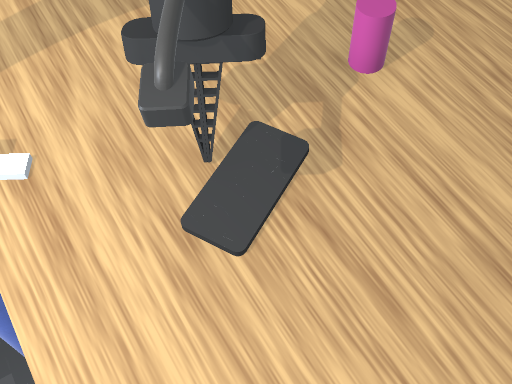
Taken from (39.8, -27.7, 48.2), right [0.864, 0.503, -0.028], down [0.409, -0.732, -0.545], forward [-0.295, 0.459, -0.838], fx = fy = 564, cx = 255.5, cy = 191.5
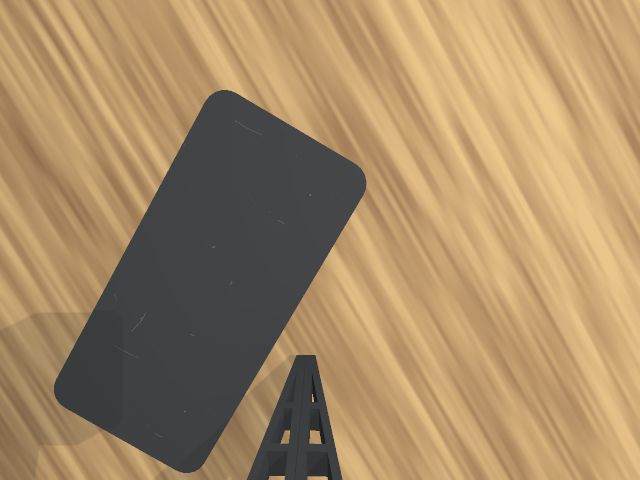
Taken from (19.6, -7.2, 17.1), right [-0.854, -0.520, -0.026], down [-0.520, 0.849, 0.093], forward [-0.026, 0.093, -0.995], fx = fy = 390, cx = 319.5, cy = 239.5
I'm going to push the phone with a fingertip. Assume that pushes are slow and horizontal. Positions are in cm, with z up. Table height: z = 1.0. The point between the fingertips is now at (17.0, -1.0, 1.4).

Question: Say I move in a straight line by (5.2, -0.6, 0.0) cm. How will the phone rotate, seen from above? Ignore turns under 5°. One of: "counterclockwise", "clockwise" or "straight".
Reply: straight

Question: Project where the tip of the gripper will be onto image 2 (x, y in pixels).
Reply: (205, 287)

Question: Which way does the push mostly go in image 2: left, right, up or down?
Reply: left

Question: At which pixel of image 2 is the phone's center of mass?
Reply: (207, 288)
